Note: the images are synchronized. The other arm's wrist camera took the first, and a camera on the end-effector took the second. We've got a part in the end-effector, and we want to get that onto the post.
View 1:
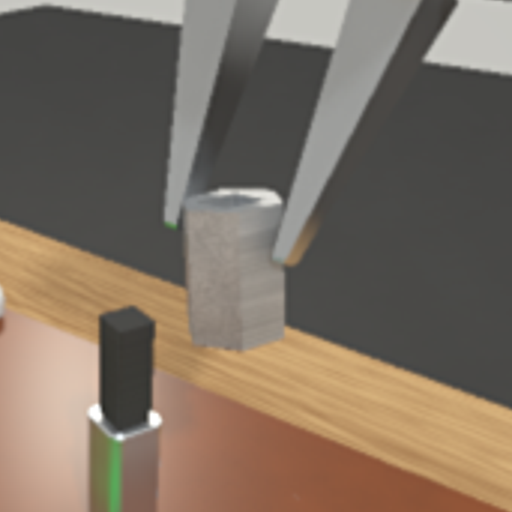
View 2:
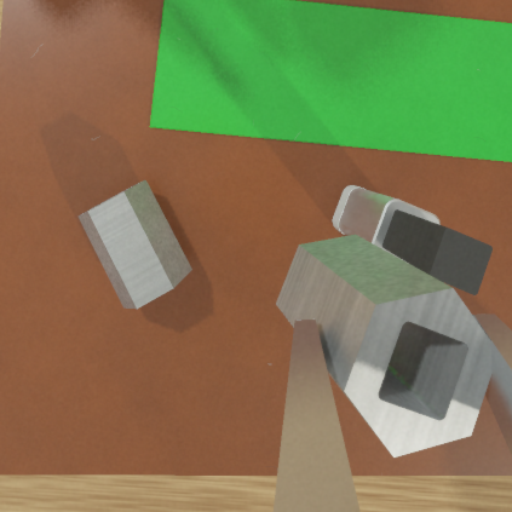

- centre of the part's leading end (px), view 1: [235, 333]
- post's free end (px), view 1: [127, 318]
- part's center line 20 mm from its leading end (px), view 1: [232, 264]
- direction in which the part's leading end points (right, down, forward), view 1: [0.10, 0.93, 0.34]
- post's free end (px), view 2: [461, 261]
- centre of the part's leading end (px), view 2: [333, 291]
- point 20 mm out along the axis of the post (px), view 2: [507, 283]
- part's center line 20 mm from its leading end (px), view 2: [373, 326]
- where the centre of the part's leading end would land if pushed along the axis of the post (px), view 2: [329, 287]
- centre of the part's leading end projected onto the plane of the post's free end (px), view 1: [234, 343]
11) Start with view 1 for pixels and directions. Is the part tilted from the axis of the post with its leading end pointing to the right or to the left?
right
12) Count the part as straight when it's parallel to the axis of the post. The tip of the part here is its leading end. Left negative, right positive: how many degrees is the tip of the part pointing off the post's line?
6°
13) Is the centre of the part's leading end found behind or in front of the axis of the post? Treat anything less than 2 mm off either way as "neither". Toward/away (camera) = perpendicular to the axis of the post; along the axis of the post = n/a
in front
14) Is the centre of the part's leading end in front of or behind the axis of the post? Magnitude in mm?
11.8 mm in front
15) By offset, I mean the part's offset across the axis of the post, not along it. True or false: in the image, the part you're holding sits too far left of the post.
False
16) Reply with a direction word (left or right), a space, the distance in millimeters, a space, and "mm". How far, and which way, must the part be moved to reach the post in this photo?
left 31.1 mm
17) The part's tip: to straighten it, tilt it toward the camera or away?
Away, by 8°.
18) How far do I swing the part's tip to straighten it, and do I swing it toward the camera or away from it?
8°, away from the camera
